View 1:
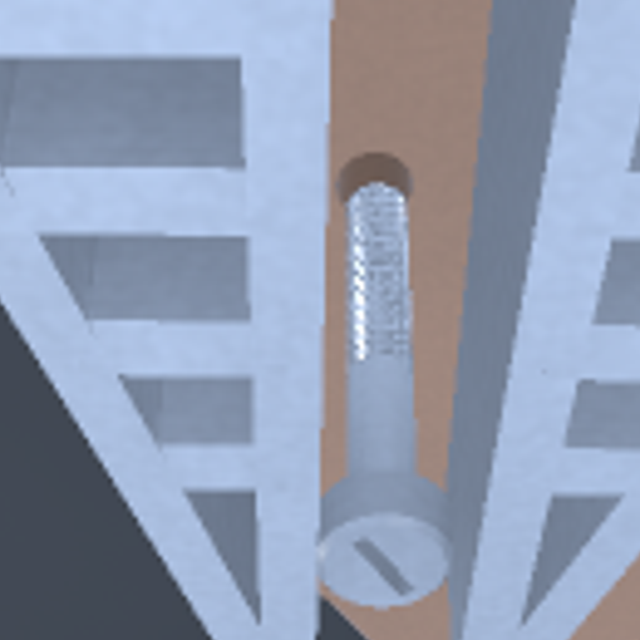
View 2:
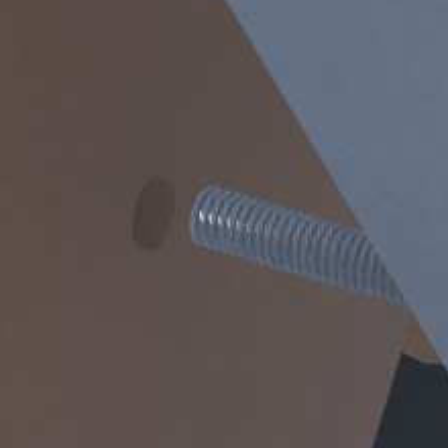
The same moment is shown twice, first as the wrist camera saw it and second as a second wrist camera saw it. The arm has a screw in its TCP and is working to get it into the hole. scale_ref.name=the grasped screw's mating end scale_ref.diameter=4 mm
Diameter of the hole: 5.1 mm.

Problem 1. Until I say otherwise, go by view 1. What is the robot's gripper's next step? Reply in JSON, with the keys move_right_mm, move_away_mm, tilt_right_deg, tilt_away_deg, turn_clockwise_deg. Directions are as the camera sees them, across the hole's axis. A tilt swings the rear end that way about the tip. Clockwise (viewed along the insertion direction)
{"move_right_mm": -0.1, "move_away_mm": 1.4, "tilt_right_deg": 0, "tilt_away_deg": 0, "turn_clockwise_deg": 0}
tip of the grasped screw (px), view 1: (376, 208)
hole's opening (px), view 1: (374, 185)
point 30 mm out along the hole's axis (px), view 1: (381, 530)
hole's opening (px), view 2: (154, 214)
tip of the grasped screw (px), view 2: (204, 215)
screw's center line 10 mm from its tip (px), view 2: (345, 257)
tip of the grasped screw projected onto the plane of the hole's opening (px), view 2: (149, 198)
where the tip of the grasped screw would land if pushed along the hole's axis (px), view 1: (375, 168)
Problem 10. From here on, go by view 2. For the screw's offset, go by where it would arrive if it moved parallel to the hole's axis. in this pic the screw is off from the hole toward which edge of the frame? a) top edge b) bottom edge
a
